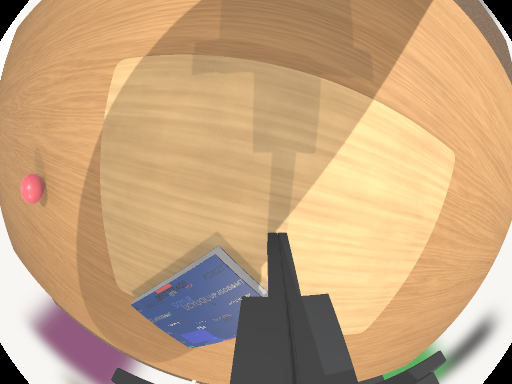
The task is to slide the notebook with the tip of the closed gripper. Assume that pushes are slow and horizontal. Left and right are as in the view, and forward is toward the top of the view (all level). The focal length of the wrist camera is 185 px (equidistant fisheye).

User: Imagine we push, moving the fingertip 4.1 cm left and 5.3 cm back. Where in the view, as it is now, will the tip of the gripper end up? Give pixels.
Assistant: (223, 290)

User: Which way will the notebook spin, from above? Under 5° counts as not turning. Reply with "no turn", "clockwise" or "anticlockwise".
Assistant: no turn
